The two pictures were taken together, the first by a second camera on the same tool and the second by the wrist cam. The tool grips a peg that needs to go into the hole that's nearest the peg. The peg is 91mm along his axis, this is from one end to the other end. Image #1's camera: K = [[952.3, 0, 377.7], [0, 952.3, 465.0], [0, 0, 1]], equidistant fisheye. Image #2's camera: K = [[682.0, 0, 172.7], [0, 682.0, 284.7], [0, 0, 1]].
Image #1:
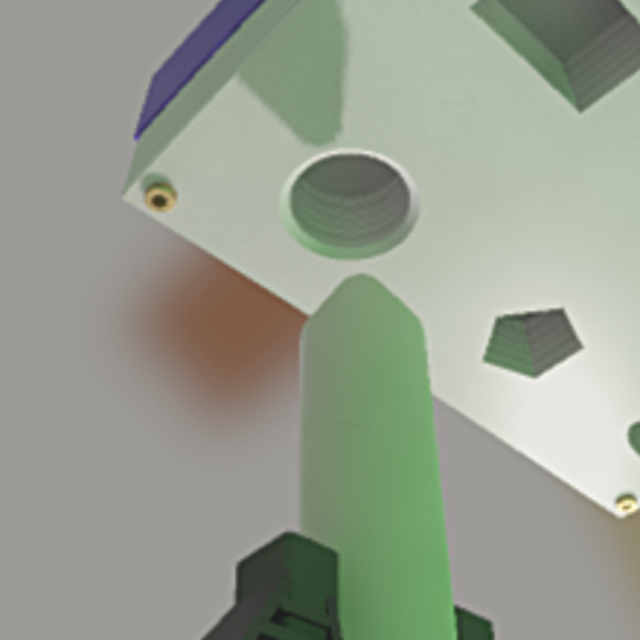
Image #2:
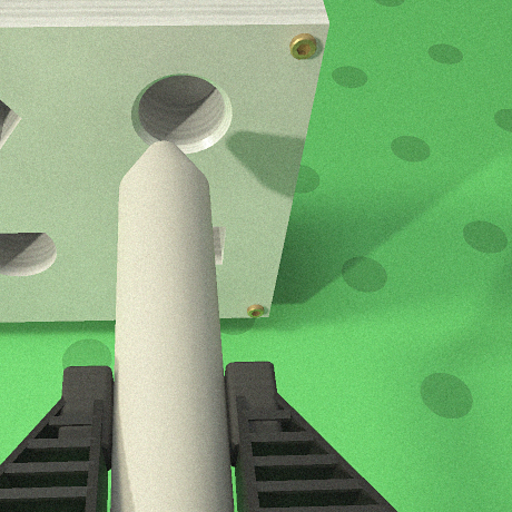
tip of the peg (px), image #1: x=360, y=291
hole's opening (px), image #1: x=349, y=207
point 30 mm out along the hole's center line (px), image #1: x=350, y=317
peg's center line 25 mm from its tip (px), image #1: x=365, y=394
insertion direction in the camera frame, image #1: [-0.03, -0.80, 0.60]
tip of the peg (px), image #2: x=163, y=153
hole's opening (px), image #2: x=181, y=116
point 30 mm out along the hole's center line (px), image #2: x=186, y=198
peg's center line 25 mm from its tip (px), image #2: x=165, y=232
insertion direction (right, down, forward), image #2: [-0.03, -0.80, 0.60]
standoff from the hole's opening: 17.4 mm
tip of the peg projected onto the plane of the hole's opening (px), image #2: x=162, y=107
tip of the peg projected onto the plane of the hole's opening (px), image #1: x=359, y=230
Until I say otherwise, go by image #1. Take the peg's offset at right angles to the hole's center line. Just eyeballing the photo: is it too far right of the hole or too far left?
It's too far right.
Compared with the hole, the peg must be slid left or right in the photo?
Left
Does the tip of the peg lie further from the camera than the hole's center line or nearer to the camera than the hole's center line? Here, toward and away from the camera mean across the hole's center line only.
further
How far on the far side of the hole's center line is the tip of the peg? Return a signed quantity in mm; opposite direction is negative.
5.6
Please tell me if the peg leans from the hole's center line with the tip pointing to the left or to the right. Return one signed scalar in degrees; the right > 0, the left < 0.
-1
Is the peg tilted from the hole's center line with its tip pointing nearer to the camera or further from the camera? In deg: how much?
1° further
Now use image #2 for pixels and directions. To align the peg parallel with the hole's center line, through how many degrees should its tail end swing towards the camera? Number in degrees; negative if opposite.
1
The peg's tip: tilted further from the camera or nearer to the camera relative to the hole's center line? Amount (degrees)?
1° nearer
